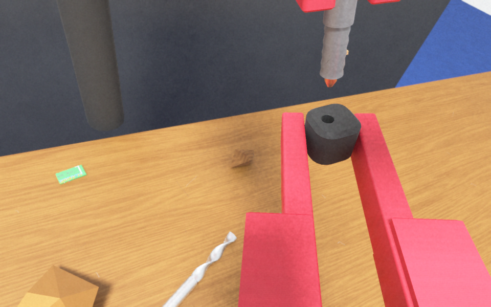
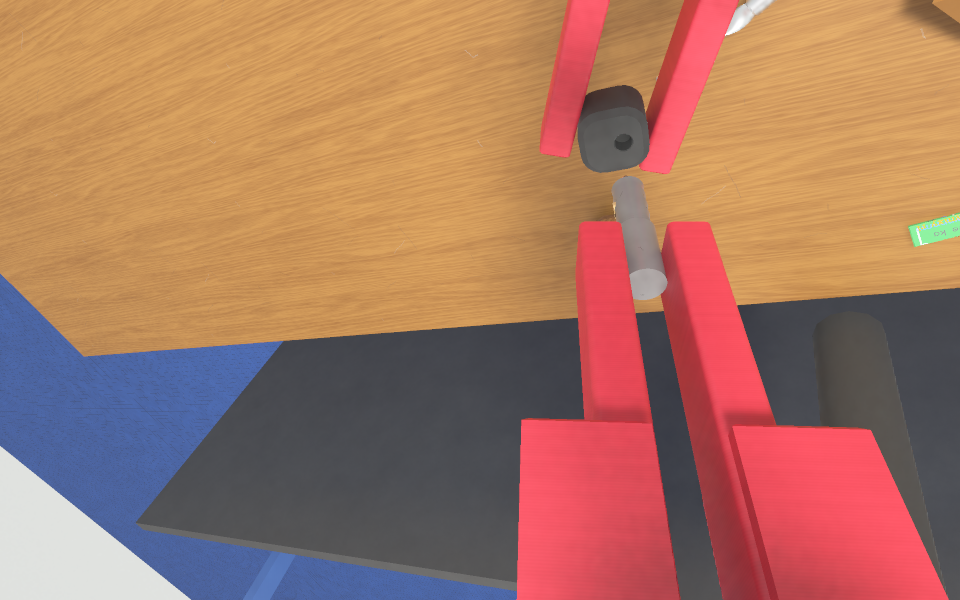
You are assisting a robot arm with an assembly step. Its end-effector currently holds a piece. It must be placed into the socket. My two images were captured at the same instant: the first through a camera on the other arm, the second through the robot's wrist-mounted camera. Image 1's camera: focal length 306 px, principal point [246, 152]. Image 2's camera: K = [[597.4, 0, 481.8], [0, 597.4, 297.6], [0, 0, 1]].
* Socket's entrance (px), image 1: [327, 118]
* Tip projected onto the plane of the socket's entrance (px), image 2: [623, 156]
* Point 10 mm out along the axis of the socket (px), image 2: [625, 160]
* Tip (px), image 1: [329, 86]
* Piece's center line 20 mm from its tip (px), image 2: [634, 226]
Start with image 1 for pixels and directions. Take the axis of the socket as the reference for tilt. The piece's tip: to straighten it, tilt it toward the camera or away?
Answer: Away, by 2°.
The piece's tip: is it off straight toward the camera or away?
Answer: Toward, by 2°.
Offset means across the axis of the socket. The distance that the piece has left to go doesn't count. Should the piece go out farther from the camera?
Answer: No
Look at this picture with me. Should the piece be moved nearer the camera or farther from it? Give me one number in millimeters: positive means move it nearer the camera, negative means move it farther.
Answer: +3 mm
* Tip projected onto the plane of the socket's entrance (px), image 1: [324, 112]
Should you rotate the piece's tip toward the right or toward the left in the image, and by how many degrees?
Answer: Toward the left, 4°
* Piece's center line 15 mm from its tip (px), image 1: [335, 45]
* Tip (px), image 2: [625, 178]
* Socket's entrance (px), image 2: [623, 142]
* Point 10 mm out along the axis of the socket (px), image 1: [332, 97]
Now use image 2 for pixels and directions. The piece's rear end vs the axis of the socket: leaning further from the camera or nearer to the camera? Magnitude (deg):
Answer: 4 degrees further
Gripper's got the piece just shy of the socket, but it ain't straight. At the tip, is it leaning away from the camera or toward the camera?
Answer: Toward
